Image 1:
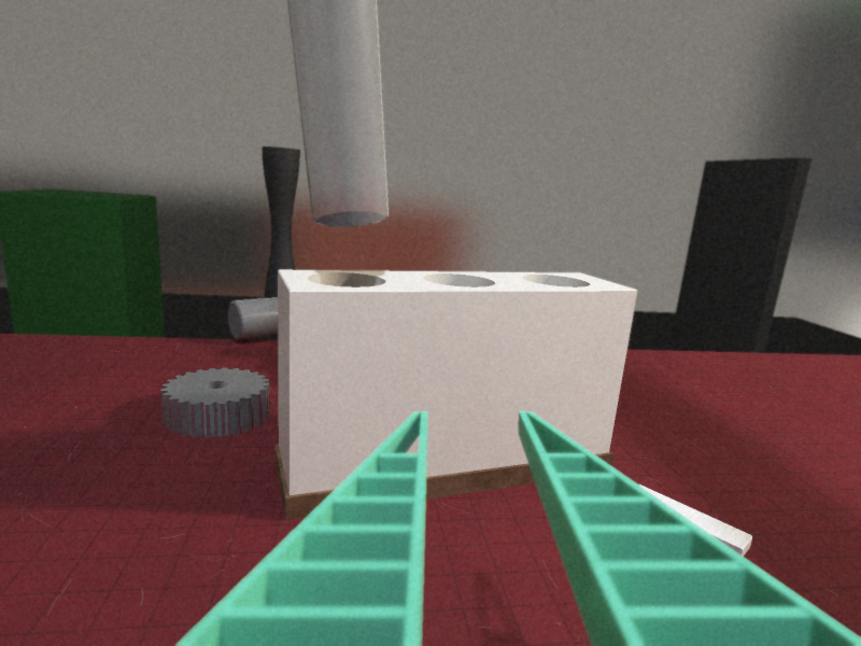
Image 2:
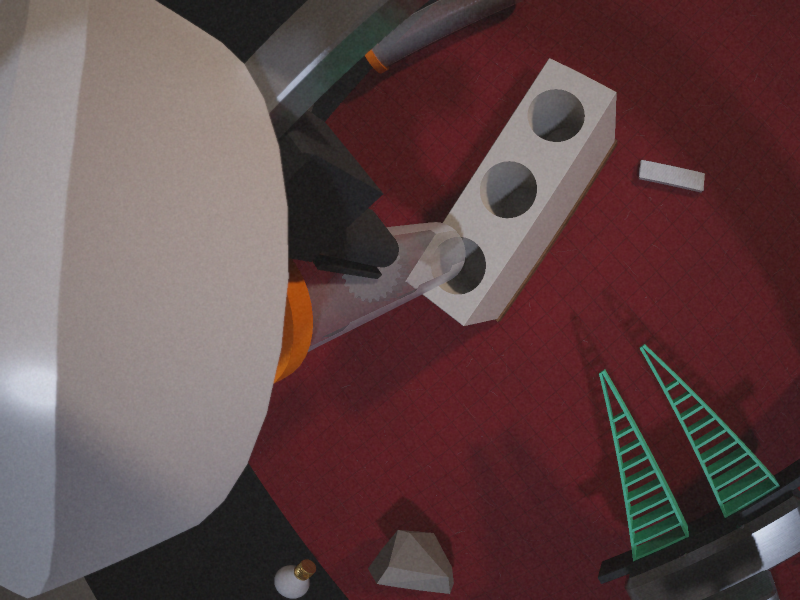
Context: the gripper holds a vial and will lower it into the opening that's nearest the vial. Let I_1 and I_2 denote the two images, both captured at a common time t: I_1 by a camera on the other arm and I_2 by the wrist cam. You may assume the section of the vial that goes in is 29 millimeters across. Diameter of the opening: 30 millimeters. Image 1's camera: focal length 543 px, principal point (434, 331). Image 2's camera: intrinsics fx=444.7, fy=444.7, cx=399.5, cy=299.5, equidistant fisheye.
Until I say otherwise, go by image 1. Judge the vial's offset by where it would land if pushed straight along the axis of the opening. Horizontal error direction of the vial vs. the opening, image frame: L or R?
R
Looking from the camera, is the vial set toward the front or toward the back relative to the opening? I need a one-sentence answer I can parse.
It is set toward the back.
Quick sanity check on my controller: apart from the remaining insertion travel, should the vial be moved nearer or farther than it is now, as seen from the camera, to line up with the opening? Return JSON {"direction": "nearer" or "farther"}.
{"direction": "nearer"}
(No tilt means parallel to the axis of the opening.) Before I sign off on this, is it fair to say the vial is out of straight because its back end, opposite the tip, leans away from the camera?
No
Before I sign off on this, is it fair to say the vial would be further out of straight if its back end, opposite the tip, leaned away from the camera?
No
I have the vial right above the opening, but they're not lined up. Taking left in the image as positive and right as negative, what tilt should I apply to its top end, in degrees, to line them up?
-6.6°
